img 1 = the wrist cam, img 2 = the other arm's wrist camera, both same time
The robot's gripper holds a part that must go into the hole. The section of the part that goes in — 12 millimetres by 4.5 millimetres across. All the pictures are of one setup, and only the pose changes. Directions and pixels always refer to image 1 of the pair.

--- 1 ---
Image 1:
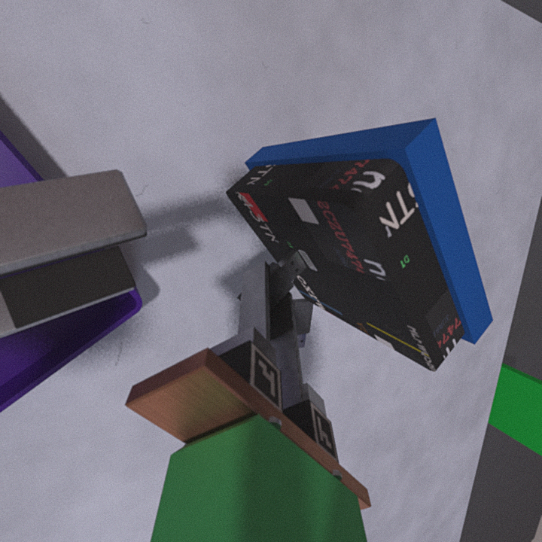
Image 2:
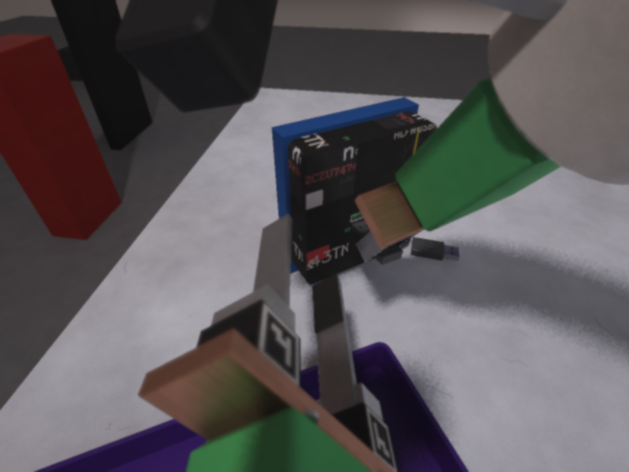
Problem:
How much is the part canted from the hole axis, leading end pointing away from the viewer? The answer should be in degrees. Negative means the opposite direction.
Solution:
0
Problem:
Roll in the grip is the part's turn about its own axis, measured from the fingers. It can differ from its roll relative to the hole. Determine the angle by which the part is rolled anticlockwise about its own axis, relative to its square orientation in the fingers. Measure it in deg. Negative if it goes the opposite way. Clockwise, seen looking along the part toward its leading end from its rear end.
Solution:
-8
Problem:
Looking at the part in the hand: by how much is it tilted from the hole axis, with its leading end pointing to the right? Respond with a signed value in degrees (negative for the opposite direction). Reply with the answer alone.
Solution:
0

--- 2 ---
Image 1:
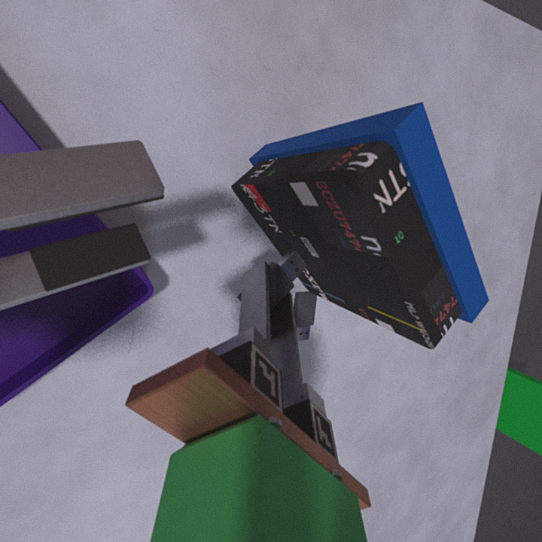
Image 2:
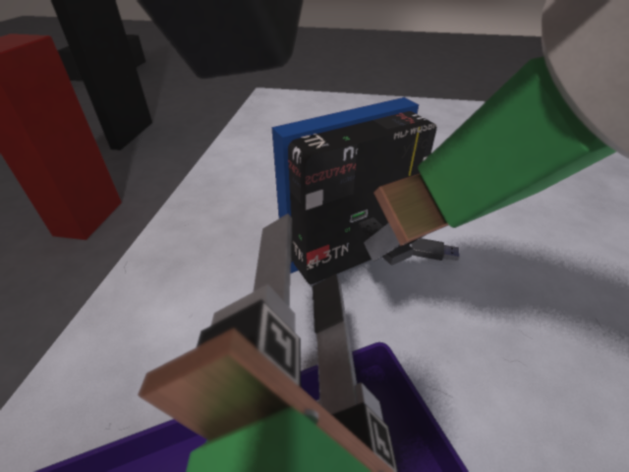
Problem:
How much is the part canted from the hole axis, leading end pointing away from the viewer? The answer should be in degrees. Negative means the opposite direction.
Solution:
0
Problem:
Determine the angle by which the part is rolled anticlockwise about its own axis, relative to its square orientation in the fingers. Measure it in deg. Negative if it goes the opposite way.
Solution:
0
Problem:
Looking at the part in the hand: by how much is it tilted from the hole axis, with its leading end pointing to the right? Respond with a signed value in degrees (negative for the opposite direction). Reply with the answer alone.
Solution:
0

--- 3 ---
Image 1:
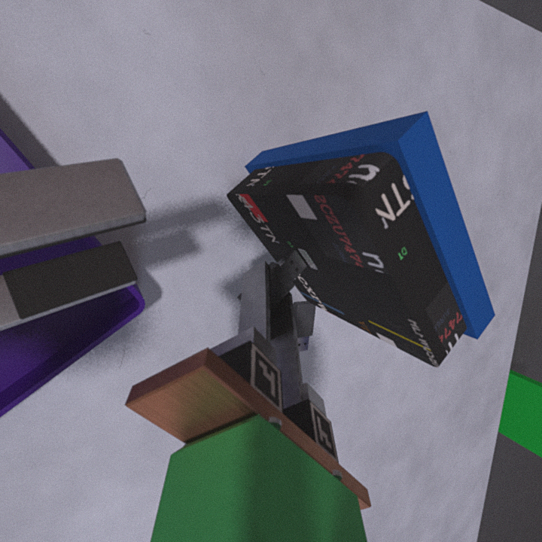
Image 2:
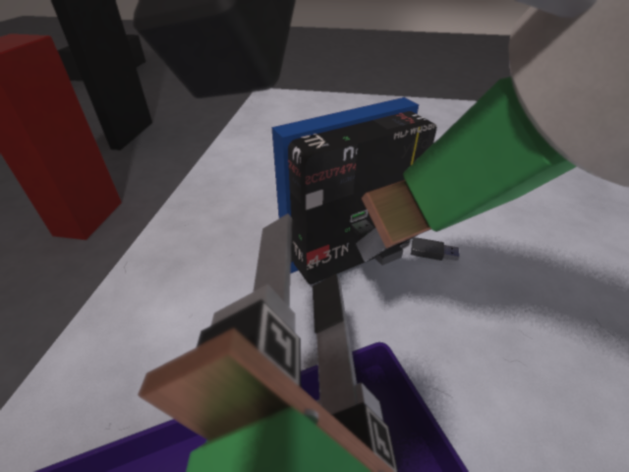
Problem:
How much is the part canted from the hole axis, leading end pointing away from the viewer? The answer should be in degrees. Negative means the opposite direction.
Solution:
0
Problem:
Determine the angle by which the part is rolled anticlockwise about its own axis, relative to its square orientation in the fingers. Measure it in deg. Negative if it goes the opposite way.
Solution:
-1
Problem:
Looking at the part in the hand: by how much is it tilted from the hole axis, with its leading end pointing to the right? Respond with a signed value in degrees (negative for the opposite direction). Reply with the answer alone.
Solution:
0
